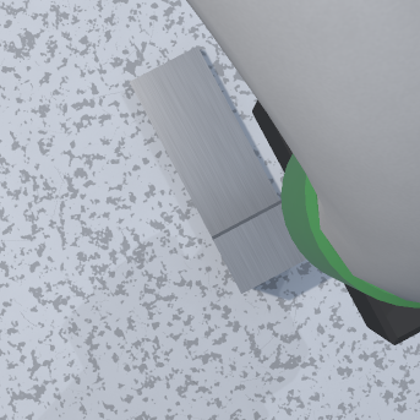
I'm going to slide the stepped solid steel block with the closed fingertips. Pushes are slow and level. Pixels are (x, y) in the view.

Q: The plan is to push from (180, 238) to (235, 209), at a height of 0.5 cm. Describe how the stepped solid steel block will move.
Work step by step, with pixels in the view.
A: In the view, it goes mostly right.
The center of mass is at (241, 207).
The push's line passes through the center of mass.
Pushing right, through the center of mass, slides it with almost no turn.
Answer: It slides along with almost no turn.
